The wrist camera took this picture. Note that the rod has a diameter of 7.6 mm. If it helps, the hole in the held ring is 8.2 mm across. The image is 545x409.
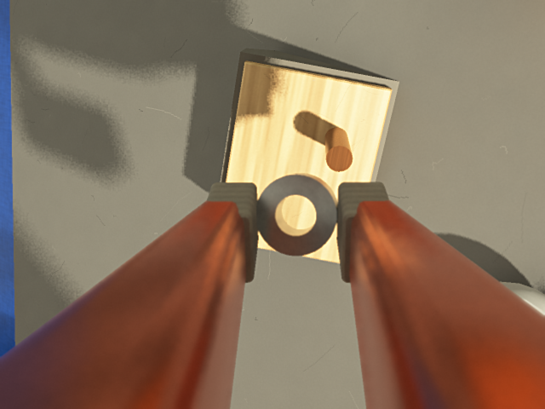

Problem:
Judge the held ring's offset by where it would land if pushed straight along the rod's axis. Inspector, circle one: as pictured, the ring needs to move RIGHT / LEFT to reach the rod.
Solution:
Right

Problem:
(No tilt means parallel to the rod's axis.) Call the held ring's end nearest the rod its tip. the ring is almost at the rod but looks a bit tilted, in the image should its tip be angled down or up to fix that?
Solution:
its tip should be angled up.

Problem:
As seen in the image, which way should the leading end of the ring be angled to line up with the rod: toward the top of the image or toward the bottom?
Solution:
top

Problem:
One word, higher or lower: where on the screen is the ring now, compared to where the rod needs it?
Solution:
lower

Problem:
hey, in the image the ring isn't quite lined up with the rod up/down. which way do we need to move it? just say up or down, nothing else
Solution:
up

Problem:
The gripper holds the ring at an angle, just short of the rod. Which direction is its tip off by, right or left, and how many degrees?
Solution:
Right, 4.2 degrees

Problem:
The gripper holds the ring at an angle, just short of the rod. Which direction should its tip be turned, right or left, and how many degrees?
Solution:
Left, 4.2 degrees

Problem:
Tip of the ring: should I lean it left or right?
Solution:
Left.
